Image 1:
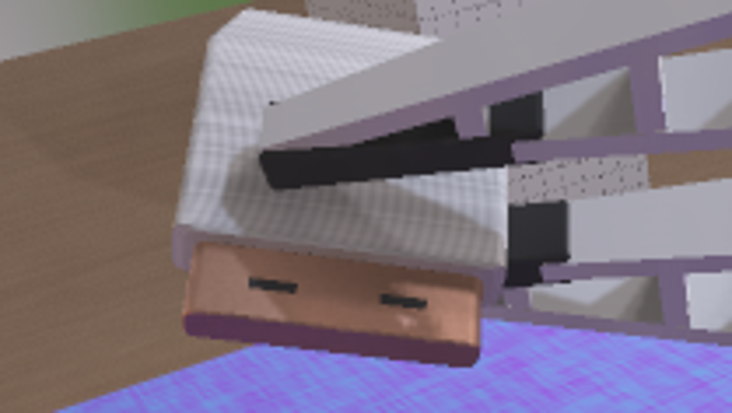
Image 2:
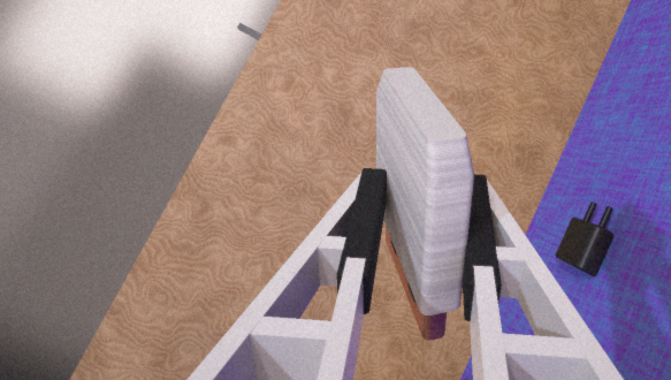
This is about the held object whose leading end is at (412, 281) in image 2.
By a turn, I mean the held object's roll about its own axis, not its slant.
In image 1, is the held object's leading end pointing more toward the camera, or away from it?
toward
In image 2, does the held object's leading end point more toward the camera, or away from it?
away
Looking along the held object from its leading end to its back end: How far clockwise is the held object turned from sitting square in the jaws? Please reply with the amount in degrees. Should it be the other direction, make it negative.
20
